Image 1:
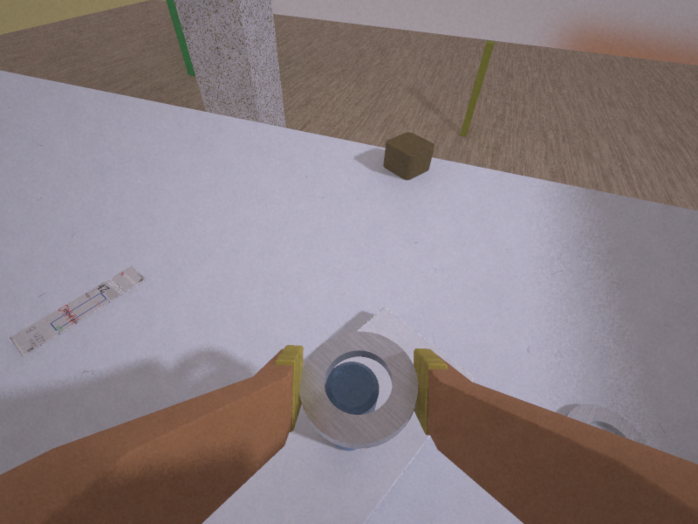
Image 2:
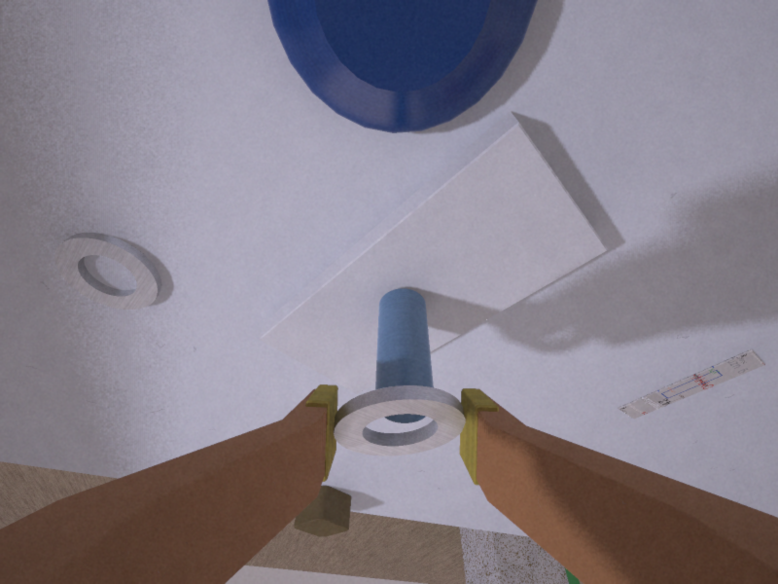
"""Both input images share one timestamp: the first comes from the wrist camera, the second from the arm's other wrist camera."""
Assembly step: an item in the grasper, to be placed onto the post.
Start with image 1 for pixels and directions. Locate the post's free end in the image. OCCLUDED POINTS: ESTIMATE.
(352, 384)

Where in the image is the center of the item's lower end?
(358, 386)

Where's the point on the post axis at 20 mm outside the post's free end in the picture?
(354, 357)

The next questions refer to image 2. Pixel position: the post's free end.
(404, 411)

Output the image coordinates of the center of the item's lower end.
(398, 417)

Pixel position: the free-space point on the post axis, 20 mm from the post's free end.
(406, 479)

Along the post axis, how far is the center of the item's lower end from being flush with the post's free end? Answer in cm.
0.34 cm

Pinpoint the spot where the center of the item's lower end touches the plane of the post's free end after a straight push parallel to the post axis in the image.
(398, 407)

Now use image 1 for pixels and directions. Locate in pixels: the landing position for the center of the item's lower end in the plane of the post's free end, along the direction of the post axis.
(358, 390)

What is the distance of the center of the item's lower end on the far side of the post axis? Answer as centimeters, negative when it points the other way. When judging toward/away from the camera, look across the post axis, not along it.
-0.17

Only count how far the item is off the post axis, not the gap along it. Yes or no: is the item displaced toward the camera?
Yes

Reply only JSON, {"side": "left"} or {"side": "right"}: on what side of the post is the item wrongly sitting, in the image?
{"side": "right"}

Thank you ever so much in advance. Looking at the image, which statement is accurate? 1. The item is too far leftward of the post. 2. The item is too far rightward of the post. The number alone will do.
2

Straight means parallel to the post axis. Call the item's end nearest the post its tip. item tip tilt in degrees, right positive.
6

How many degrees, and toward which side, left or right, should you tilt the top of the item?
6 degrees, right

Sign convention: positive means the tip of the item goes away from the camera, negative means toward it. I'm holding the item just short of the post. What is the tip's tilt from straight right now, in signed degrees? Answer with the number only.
-4

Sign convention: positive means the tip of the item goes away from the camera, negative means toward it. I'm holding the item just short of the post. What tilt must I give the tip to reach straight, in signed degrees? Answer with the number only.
4
